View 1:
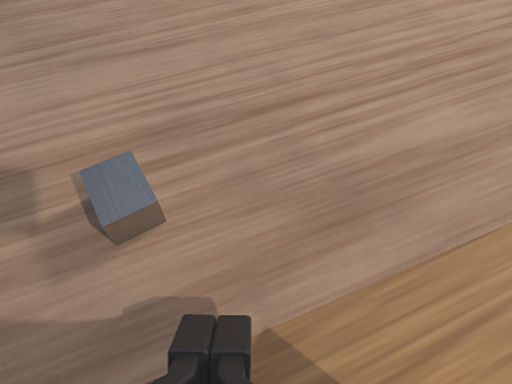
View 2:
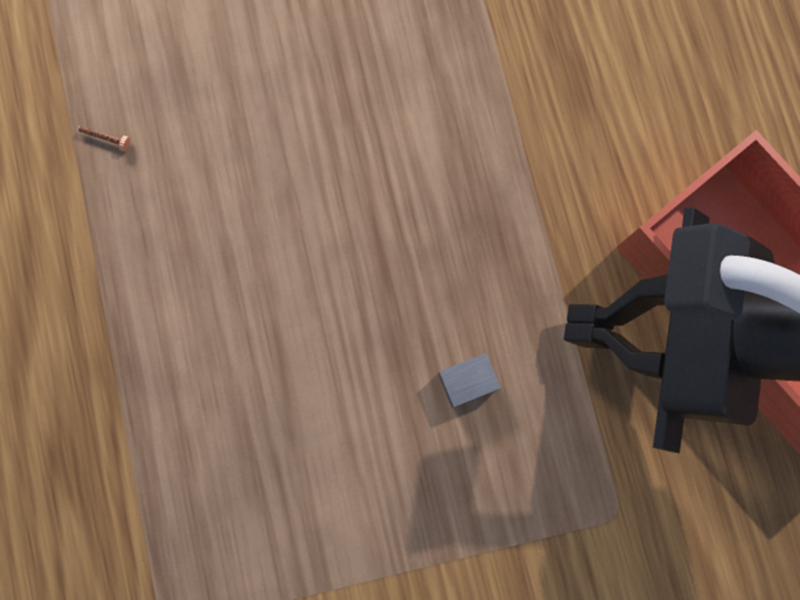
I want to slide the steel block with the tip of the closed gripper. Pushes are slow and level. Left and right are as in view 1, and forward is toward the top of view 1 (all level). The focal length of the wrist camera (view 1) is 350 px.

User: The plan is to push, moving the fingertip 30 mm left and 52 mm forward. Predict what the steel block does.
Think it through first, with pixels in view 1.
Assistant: The push goes from (216, 345) to (149, 204).
In view 1, it goes mostly up.
The center of mass is at (123, 197). Projected to the push's height, it's at (121, 192).
The push's line passes right of the center of mass.
Pushing up, right of the center of mass, turns it counterclockwise.
Answer: It slides, and turns counterclockwise by about 5° (seen from above).
